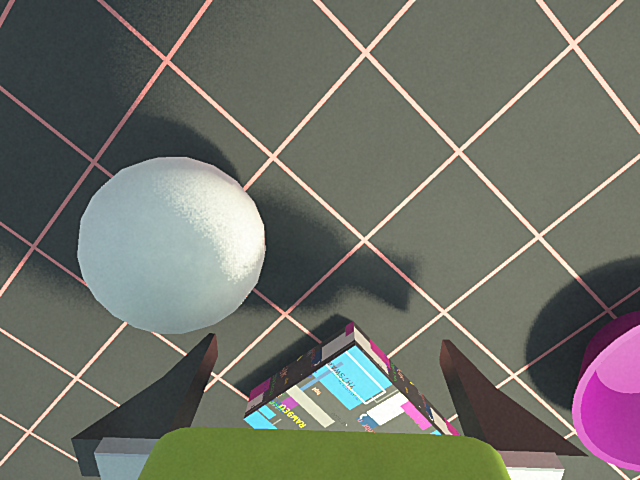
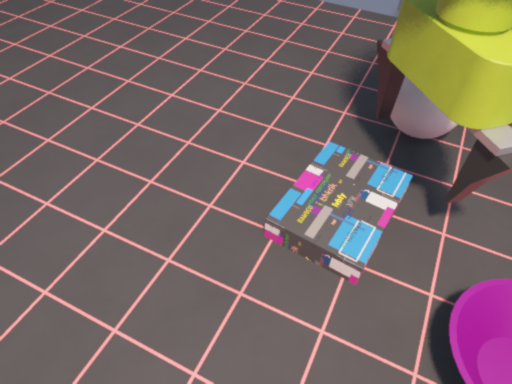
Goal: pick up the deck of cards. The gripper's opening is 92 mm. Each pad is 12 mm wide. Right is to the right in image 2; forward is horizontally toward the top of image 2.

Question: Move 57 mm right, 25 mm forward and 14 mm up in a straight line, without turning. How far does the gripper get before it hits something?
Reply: About 10 mm
